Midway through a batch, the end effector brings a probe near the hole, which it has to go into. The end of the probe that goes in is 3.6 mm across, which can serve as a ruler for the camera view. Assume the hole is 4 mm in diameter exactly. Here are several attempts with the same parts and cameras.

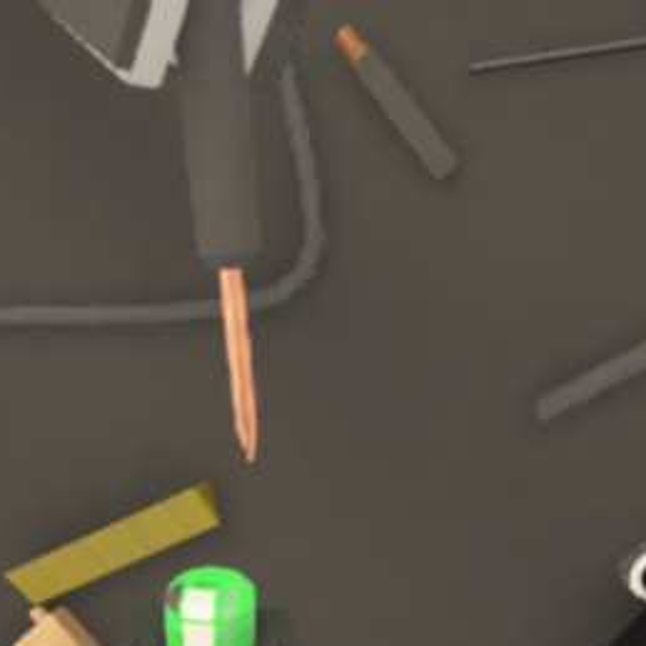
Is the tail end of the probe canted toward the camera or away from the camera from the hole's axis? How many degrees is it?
toward, 1°
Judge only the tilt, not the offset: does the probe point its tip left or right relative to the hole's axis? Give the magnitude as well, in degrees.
right, 6°
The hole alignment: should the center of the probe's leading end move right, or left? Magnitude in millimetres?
left, 7.6 mm

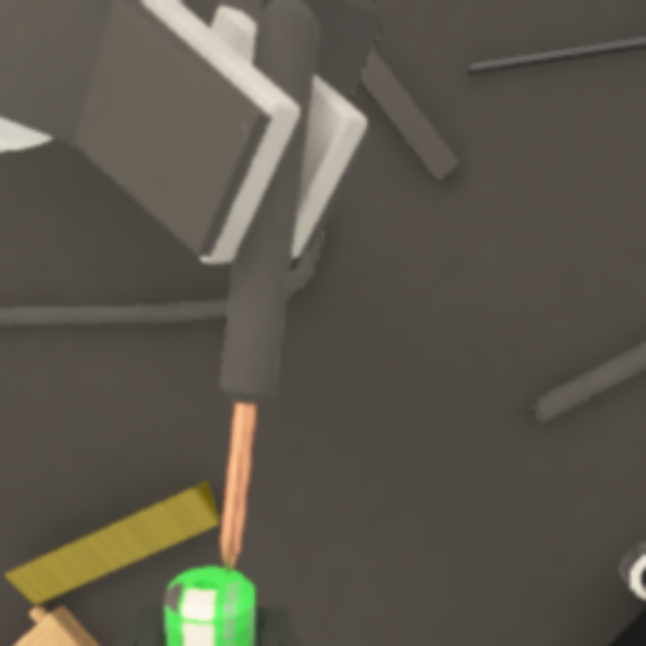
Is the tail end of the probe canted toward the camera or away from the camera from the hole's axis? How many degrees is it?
away, 8°
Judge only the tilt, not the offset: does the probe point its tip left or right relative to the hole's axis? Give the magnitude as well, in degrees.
left, 7°
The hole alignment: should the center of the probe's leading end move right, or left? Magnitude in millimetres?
left, 3.7 mm

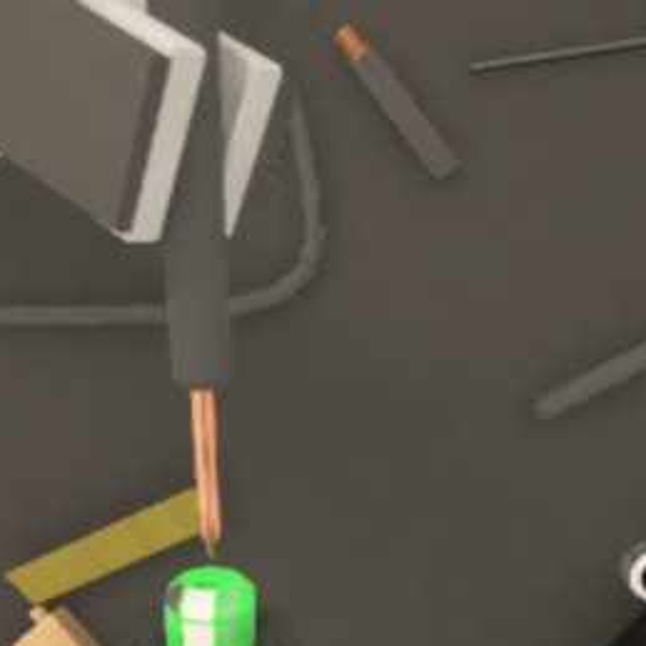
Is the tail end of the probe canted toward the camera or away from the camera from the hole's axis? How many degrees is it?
toward, 1°
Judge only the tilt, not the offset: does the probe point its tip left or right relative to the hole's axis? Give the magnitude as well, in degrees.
right, 2°
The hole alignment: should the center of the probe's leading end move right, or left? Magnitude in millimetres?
left, 1.0 mm

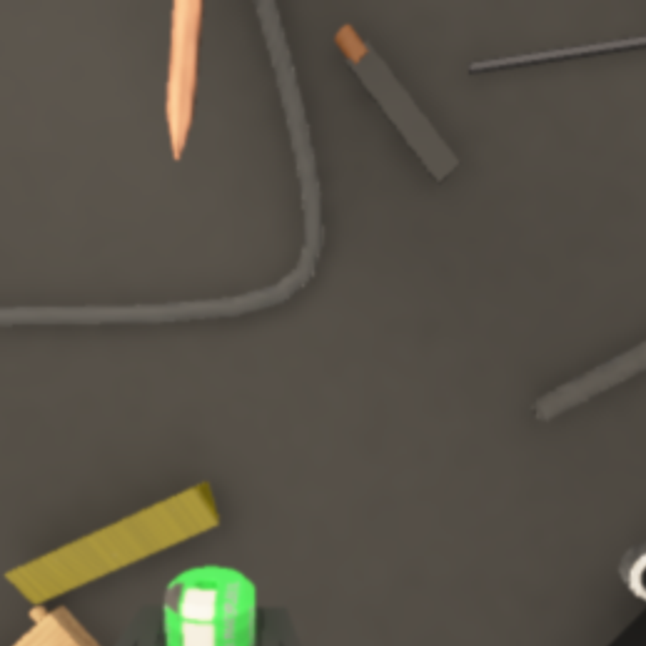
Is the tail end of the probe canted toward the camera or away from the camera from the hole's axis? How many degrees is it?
toward, 7°
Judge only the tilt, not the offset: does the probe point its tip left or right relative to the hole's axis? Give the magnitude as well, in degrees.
left, 7°
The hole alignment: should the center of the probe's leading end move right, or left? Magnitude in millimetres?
right, 2.5 mm

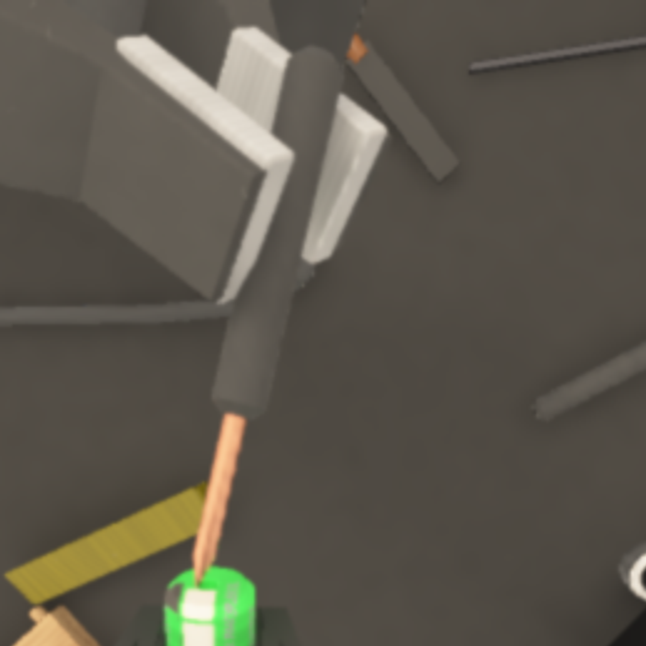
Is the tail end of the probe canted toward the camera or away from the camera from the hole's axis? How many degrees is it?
away, 16°
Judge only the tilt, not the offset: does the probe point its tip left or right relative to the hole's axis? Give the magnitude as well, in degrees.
left, 14°
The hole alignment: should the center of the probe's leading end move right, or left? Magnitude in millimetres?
right, 1.6 mm

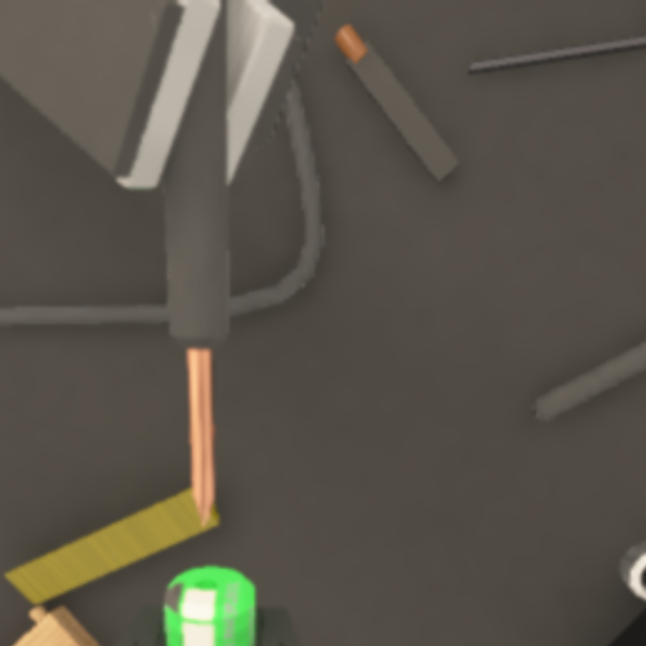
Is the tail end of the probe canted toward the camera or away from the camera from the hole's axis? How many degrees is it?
0°
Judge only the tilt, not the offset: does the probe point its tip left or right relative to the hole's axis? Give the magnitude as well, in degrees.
0°
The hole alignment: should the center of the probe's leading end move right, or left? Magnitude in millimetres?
0.0 mm

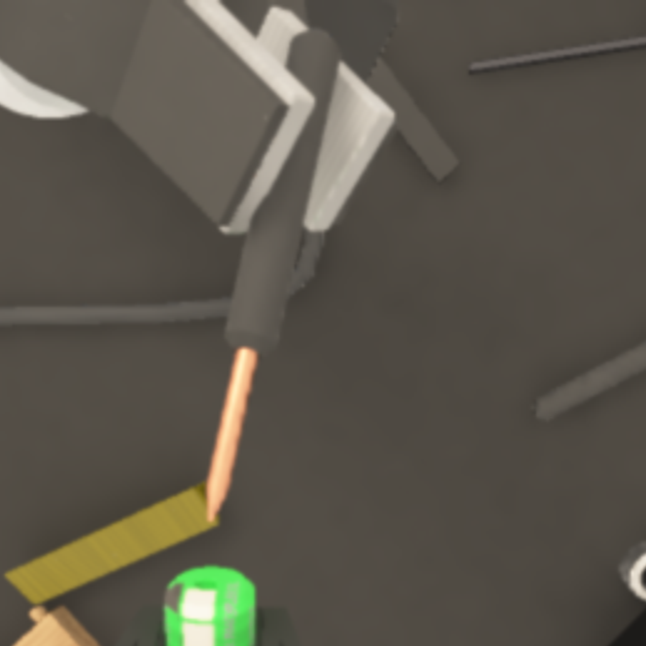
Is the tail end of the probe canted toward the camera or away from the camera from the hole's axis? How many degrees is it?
away, 27°
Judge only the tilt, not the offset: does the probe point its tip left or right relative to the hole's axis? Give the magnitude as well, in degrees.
left, 14°
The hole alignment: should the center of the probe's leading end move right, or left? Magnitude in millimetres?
left, 0.9 mm

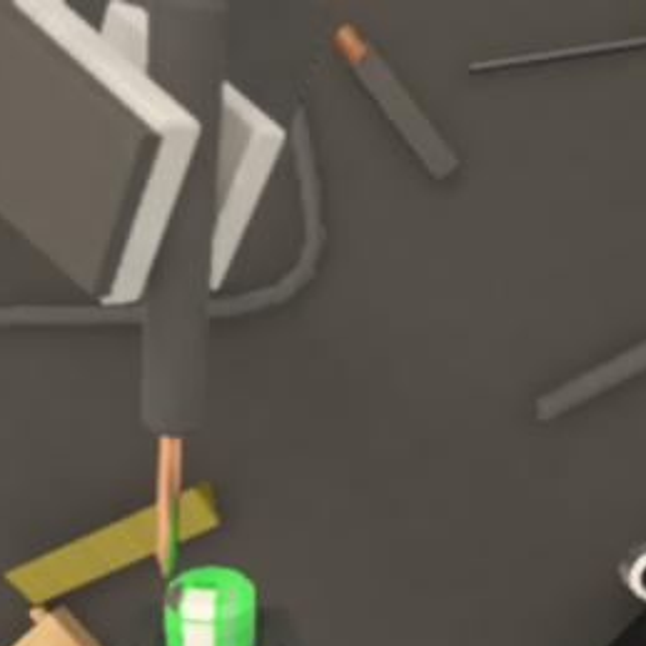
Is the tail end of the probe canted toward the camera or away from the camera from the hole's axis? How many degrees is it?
toward, 13°
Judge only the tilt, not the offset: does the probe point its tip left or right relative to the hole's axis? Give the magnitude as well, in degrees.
left, 4°
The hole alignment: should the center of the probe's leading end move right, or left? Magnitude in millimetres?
right, 7.0 mm
